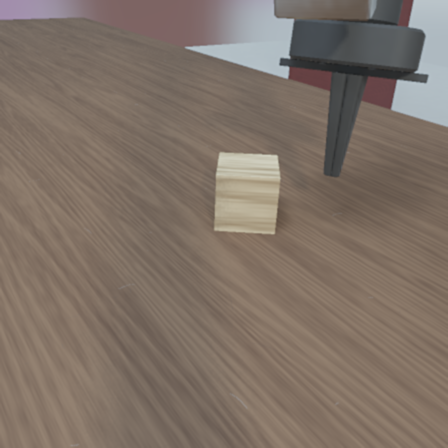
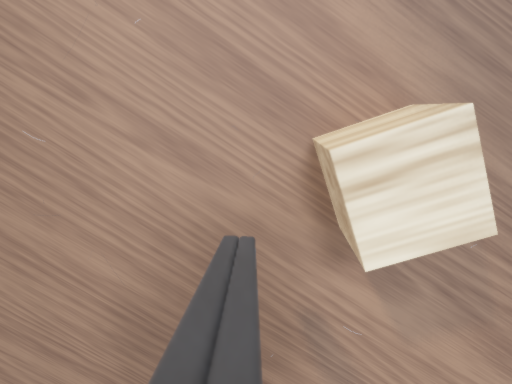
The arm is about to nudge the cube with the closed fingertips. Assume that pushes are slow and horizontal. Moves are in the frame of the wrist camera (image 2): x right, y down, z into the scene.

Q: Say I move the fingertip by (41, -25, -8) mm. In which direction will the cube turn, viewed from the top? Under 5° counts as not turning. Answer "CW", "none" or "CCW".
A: CW

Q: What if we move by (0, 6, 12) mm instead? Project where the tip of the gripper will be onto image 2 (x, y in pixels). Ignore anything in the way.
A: (240, 251)

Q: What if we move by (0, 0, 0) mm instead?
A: (240, 241)

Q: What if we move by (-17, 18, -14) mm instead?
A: (187, 301)

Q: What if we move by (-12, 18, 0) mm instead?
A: (208, 287)

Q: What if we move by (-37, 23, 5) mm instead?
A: (146, 295)

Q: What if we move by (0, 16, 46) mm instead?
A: (243, 257)

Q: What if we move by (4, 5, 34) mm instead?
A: (252, 241)
